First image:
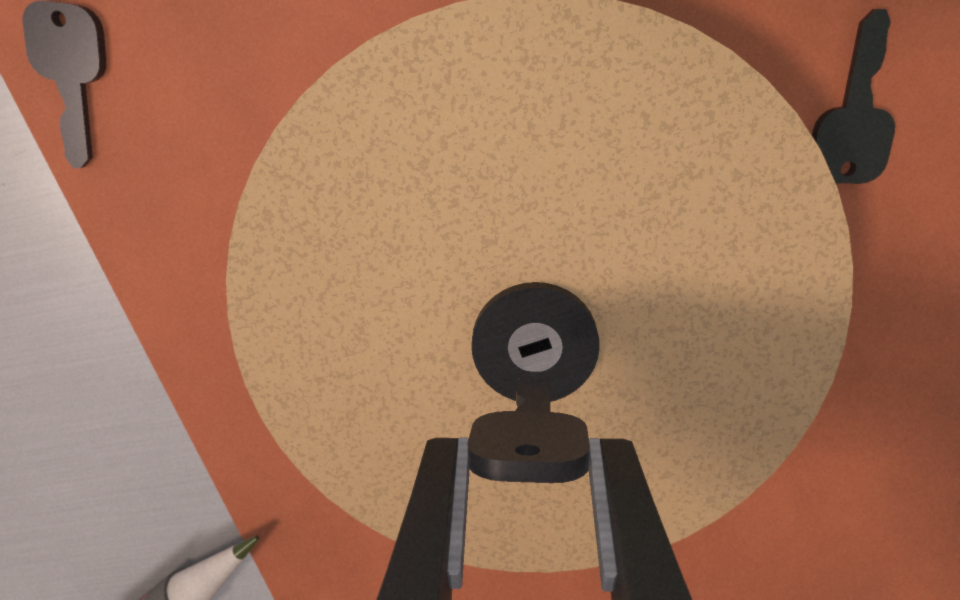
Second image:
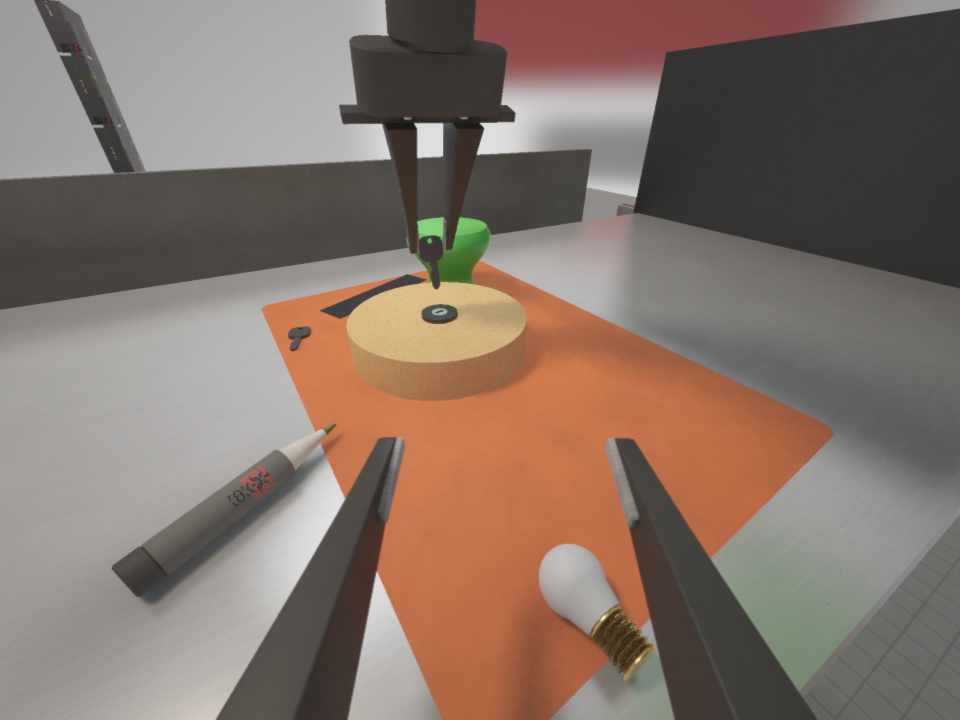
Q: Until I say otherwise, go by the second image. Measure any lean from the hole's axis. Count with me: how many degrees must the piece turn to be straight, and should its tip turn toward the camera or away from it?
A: 7 degrees, away from the camera.
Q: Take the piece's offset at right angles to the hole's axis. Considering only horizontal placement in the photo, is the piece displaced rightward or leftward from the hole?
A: It's displaced leftward.
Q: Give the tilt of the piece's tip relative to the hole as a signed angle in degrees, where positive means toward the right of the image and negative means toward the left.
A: +4°
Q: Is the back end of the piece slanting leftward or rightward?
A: It slants leftward.
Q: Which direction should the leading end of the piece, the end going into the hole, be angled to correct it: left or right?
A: left
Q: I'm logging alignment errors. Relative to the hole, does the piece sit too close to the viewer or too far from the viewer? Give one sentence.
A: It sits too far from the viewer.
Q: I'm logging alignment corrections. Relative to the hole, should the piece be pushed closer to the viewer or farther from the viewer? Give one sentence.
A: It should be pushed closer to the viewer.
